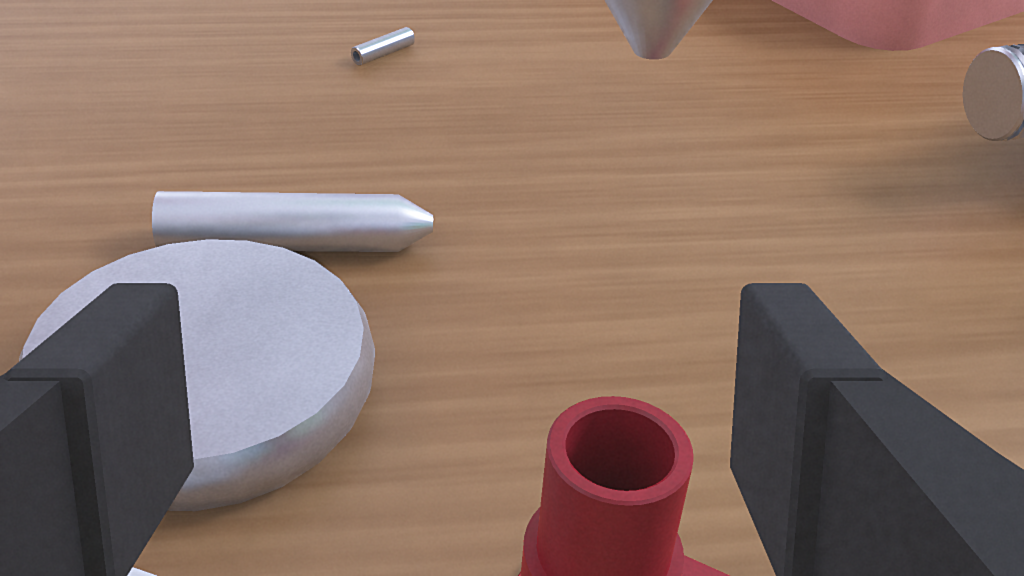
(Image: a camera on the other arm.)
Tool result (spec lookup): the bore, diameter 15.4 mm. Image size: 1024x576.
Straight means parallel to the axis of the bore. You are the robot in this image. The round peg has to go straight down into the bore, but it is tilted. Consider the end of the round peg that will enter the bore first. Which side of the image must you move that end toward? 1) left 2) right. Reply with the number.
1
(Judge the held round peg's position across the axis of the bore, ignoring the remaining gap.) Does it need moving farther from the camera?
No.
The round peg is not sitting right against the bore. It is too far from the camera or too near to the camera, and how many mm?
Too far from the camera, by 8.0 mm.
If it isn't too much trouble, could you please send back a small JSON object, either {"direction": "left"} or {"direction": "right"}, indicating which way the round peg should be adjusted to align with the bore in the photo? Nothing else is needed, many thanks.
{"direction": "right"}
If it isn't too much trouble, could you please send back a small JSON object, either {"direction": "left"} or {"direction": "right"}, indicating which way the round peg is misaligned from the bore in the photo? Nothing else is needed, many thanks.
{"direction": "left"}
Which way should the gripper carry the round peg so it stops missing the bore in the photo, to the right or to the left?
It should carry it to the right.
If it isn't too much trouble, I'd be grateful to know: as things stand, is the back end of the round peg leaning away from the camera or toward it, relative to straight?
Away
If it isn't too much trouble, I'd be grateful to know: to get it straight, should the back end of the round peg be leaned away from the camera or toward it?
Toward
